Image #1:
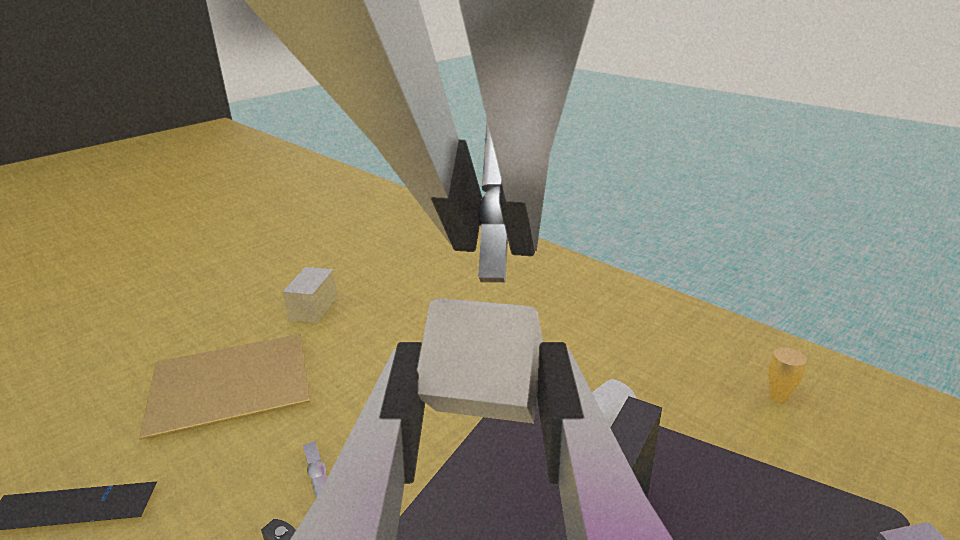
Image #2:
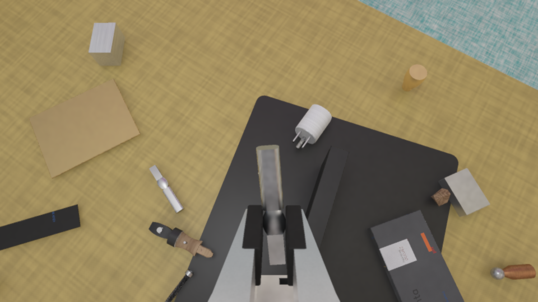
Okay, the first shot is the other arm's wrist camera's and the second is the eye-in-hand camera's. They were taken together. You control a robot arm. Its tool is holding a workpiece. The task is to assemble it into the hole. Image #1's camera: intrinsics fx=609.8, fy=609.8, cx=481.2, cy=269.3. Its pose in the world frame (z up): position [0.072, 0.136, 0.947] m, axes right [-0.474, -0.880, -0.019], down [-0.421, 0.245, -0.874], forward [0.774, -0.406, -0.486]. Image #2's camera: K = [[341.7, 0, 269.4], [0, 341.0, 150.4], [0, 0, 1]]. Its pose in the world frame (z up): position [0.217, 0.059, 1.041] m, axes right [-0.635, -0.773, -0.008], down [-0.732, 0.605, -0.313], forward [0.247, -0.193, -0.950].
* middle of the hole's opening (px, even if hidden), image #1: (503, 324)
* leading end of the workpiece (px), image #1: (491, 280)
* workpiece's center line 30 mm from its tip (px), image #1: (497, 195)
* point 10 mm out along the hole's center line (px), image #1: (508, 293)
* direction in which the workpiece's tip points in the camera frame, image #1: [-0.06, 0.92, -0.38]
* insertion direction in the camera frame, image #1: [-0.14, 0.92, -0.36]
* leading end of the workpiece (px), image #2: (277, 262)
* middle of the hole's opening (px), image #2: (287, 281)
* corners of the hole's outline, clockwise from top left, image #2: (279, 278), (295, 278), (295, 284), (279, 284)
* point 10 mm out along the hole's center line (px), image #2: (287, 266)
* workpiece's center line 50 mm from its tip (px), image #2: (270, 175)
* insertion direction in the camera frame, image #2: [0.00, 0.94, 0.35]
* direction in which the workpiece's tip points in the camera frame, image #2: [0.08, 0.93, 0.35]
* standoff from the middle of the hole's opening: 14 mm
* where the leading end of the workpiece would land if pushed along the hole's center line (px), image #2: (277, 282)
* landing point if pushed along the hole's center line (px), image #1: (485, 321)
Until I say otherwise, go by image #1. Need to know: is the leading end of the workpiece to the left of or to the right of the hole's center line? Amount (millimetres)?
left, 6 mm
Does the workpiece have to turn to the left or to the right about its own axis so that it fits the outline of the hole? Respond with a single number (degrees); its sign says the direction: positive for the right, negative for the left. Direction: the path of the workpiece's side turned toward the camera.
0
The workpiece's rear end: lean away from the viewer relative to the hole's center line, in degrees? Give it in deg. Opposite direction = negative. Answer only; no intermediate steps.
+1
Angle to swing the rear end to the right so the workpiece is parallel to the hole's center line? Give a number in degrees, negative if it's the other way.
+4
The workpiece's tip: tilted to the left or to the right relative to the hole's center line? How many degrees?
right, 4 degrees
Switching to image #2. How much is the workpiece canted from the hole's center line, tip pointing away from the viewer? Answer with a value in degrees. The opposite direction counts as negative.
0
